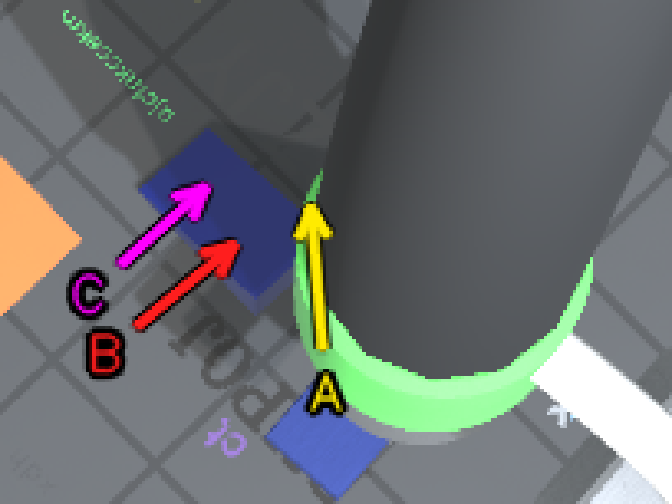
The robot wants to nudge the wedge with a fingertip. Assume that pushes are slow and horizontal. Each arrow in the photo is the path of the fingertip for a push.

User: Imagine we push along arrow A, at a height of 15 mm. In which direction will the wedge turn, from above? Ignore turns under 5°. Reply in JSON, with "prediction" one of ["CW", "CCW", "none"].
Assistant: {"prediction": "CCW"}

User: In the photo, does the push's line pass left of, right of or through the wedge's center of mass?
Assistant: Right of it

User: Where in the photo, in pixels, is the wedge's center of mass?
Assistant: (246, 232)

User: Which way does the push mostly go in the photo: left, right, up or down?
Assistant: up
